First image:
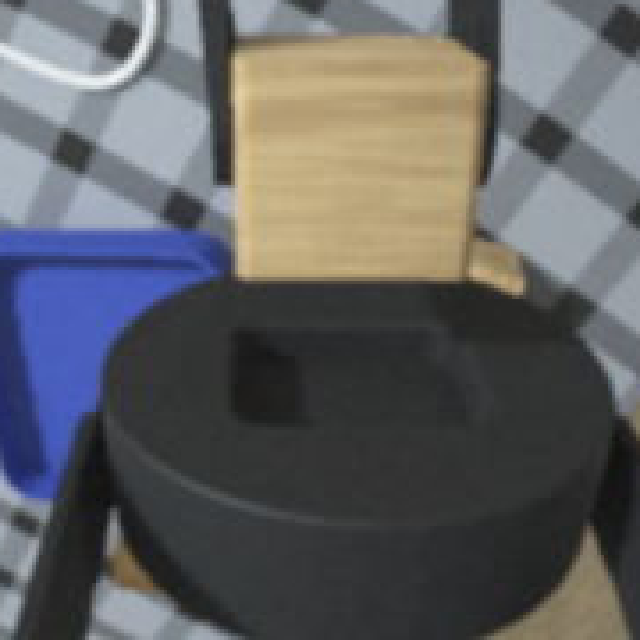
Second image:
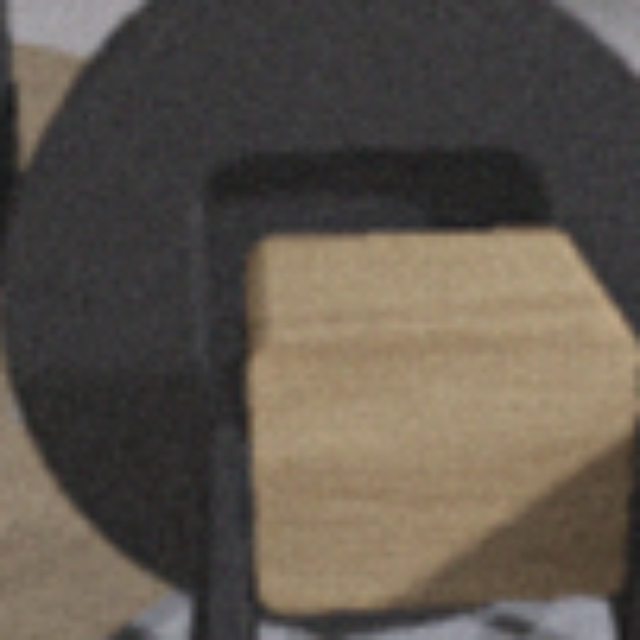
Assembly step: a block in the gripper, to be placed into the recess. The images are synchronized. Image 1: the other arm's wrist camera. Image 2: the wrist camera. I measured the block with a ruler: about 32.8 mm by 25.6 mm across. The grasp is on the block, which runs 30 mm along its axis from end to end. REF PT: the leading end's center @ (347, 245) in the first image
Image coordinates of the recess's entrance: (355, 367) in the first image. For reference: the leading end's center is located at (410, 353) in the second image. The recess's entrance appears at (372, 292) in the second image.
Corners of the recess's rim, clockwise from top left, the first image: (236, 323), (453, 323), (494, 420), (233, 422)
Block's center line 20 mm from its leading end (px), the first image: (352, 116)
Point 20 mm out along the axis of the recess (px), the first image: (361, 253)
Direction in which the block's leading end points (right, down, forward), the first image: [0.00, 0.82, 0.57]
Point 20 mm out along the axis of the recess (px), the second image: (387, 352)
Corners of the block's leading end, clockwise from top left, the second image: (247, 239), (571, 231), (562, 461), (255, 471)
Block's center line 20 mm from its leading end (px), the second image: (432, 429)
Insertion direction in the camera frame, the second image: [-0.01, -0.40, 0.91]
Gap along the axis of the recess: 2.14 cm
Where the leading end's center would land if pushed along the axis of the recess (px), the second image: (392, 289)
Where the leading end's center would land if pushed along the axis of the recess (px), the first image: (341, 368)
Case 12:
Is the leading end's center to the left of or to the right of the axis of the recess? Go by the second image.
Right
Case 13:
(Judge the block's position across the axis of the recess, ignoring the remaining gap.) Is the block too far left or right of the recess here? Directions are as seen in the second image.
right
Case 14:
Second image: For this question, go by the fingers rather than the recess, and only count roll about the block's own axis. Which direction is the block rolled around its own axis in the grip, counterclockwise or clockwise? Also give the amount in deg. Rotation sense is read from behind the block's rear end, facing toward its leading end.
0°
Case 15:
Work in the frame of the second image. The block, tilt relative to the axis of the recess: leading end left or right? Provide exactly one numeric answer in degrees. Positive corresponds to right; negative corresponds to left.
0
